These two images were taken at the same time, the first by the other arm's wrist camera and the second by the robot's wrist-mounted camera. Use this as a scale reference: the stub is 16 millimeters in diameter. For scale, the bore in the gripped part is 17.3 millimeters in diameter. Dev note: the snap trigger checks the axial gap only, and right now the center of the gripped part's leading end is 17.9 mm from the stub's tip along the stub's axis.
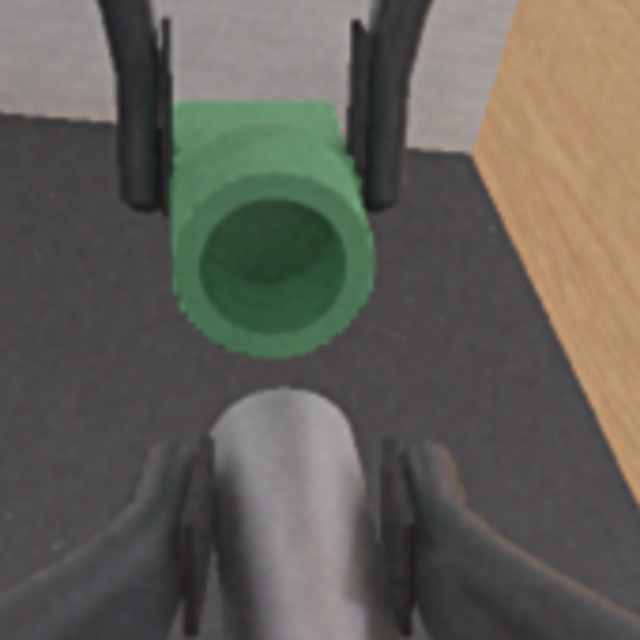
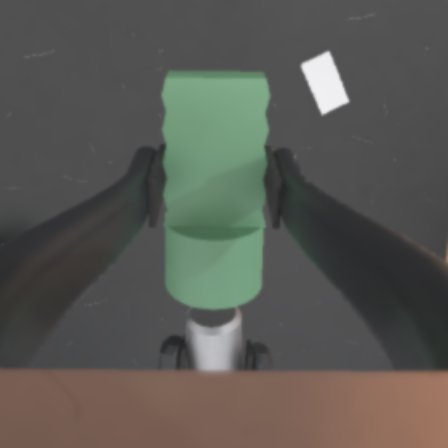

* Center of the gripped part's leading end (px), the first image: (273, 268)
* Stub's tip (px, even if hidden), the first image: (278, 444)
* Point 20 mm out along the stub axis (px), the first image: (262, 350)
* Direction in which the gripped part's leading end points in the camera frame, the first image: [0.07, 0.43, -0.90]
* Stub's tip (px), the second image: (213, 312)
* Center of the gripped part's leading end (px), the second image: (213, 282)
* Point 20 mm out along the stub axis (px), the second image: (210, 249)
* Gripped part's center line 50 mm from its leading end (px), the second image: (215, 86)
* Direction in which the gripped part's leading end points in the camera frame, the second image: [-0.01, 0.97, 0.25]
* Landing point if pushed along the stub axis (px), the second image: (215, 342)
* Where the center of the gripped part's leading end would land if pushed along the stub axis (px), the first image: (289, 345)

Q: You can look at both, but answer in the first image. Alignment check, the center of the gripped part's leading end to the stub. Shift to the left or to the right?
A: Left

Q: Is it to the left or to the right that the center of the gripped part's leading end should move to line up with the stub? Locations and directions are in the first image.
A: Left

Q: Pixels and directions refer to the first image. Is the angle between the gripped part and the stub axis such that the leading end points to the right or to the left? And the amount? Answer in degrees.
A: Left, 2°

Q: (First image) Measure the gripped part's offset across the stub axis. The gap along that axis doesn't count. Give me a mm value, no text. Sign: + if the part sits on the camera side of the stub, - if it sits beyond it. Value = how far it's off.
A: 12

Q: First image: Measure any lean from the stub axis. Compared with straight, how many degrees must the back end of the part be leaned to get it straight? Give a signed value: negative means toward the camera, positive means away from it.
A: -4°

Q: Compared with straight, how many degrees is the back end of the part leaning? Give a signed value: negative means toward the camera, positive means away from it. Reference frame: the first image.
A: +4°
